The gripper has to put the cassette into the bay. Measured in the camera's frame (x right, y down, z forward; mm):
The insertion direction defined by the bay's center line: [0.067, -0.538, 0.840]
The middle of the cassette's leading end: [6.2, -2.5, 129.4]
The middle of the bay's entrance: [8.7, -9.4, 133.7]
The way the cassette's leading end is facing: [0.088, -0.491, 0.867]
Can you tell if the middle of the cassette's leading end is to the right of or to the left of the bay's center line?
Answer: Left
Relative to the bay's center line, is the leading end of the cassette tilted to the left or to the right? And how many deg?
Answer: Right, 1 degree
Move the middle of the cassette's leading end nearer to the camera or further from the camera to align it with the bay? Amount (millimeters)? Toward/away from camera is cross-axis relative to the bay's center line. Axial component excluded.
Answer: Nearer, 3.5 mm
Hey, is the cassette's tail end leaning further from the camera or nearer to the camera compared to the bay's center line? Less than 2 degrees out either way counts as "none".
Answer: Nearer
